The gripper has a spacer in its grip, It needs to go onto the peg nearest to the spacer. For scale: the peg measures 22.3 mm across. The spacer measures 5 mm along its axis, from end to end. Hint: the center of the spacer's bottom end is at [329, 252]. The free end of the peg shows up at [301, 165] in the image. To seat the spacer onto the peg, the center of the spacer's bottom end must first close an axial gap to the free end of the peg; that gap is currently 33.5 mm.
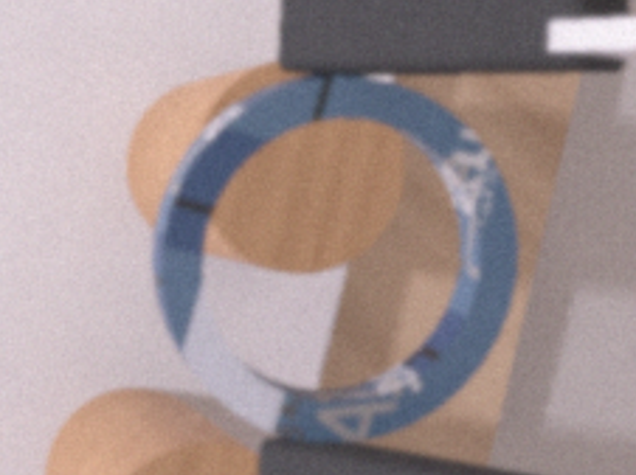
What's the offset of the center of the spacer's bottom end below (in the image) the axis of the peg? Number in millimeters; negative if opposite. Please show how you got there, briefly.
Leading end at [329, 252], peg at [301, 165]
Gap along the axis ≈ 33.5 mm
Pushed straight on, it lands at [237, 235]
Its miss has a component of 69.8 px down in the image
Scale that way ≈ 9.76 px/mm
Offset = 69.8 / 9.76 = 7.2 mm
So: 7.2

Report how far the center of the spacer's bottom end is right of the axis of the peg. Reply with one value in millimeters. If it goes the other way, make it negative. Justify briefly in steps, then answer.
Leading end at [329, 252], peg at [301, 165]
Gap along the axis ≈ 33.5 mm
Pushed straight on, it lands at [237, 235]
Its miss has a component of 64.6 px left
Scale that way ≈ 9.46 px/mm
Offset = 64.6 / 9.46 = 6.8 mm
So: -6.8
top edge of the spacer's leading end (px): [333, 73]
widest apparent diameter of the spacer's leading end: 359 px
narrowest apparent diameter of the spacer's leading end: 340 px
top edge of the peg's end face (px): [301, 58]
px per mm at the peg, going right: 9.4
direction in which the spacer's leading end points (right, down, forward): [-0.22, -0.08, 0.97]
